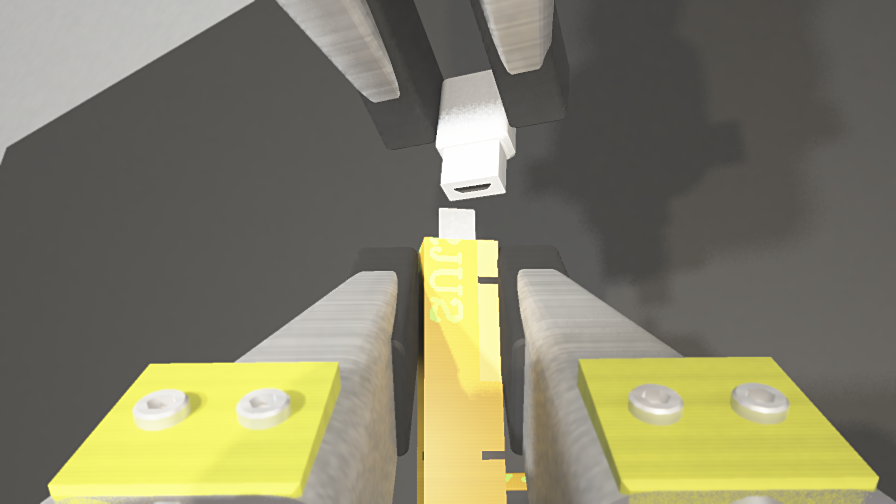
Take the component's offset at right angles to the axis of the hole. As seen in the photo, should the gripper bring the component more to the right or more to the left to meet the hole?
It should bring it more to the right.
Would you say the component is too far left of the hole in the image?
Yes
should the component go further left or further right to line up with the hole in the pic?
further right
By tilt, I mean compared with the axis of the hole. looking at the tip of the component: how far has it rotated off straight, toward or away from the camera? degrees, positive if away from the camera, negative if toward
-12°
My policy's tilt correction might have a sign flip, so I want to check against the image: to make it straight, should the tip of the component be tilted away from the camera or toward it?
The tip should be tilted away from the camera.
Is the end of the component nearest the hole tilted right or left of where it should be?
left
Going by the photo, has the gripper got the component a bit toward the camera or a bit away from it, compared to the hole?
A bit away from the camera, 1 mm.
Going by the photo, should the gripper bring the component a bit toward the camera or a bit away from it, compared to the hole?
A bit toward the camera, 1 mm.
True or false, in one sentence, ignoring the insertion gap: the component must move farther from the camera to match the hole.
False, it must not move farther from the camera.
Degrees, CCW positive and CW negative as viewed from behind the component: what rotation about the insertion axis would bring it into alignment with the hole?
30°
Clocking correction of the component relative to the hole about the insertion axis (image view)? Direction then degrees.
CCW 30 deg
